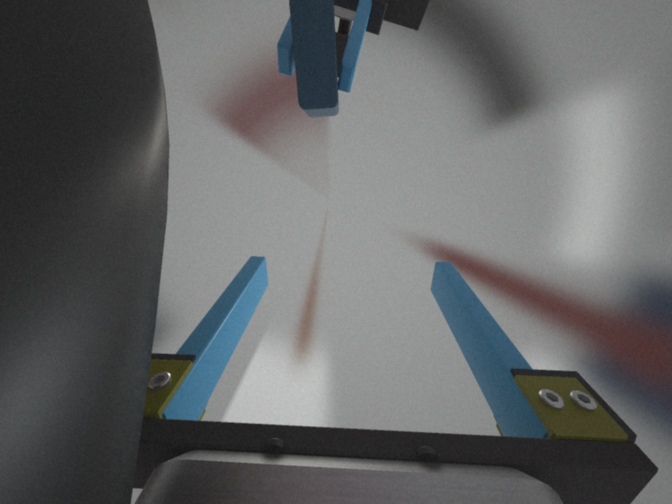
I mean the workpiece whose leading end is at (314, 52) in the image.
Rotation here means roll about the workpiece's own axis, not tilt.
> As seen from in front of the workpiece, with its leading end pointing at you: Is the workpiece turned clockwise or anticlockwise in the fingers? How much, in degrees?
anticlockwise, 17°
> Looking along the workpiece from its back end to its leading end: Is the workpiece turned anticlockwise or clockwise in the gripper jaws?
clockwise
